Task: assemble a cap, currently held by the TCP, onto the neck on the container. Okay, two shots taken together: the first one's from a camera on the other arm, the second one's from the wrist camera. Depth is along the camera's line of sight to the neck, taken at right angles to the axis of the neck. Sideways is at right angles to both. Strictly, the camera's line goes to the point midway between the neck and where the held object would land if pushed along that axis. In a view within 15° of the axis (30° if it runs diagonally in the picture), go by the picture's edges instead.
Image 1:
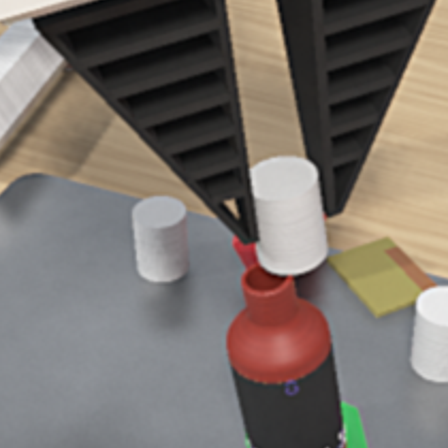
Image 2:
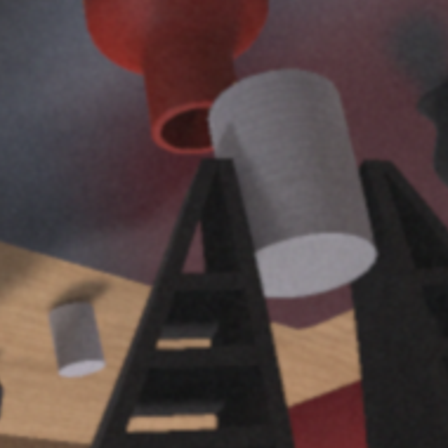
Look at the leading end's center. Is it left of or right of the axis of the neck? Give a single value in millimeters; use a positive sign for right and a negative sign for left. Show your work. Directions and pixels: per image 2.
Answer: Leading end at [274, 108], neck at [198, 129]
Gap along the axis ≈ 0.1 mm
Pushed straight on, it lands at [273, 107]
Its miss has a component of 77.7 px right
Scale that way ≈ 7.66 px/mm
Offset = 77.7 / 7.66 = 10.1 mm
Final answer: 10.1

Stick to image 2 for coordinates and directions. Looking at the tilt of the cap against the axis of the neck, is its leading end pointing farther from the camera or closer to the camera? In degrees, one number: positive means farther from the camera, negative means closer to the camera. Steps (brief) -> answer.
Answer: If it were straight, the cap would be seen about 58° from end-on
It's seen about 58° from end-on
Its rear end leans 58 - 58 = 0°
Final answer: 0

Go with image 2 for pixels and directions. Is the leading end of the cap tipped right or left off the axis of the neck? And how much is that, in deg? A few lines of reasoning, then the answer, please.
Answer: Leading end at [274, 108]
20 mm back along its center line: [302, 249]
If it were straight, that would be at [302, 249]
The difference has a component of 0.0 px right
At about 8.32 px/mm, that's 0.0 / 8.32 = 0.0 mm
Its rear end leans asin(0.0 / 20) = 0° that way
Final answer: 0°
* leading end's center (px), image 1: [292, 252]
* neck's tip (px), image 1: [266, 277]
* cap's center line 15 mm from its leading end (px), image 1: [284, 203]
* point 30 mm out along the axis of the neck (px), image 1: [247, 175]
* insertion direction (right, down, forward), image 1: [0.15, 0.75, 0.64]
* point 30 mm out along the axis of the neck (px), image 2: [230, 346]
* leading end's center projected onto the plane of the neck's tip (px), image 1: [293, 252]

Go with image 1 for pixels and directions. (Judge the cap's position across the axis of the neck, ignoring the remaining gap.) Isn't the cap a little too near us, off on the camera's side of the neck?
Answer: No

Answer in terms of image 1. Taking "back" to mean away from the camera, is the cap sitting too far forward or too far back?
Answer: too far back
